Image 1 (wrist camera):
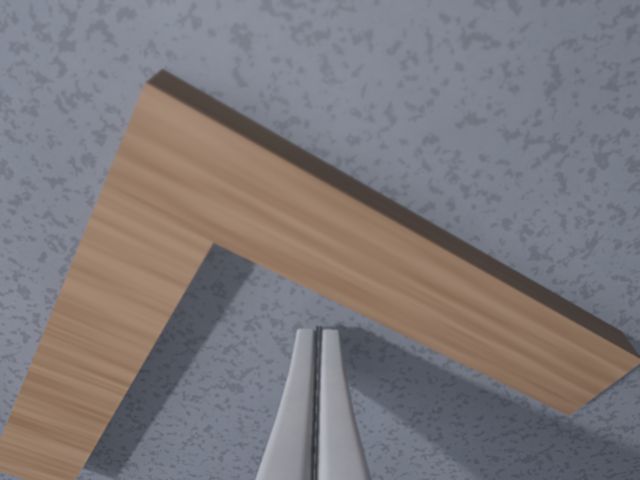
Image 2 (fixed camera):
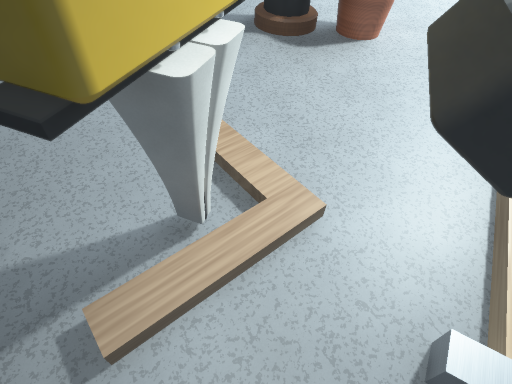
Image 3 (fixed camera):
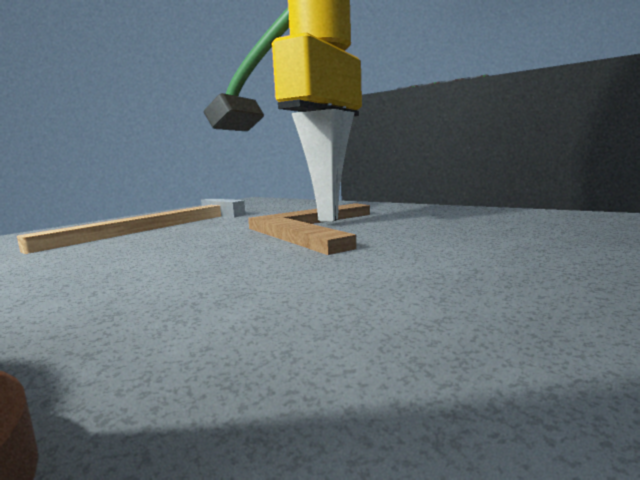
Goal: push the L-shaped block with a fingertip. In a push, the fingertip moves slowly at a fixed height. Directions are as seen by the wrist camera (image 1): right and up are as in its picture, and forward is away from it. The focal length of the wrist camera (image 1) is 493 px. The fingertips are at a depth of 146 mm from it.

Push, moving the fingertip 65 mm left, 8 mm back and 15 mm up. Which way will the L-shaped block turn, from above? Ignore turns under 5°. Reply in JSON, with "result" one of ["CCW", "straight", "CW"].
{"result": "straight"}

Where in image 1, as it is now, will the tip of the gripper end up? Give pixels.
(87, 301)
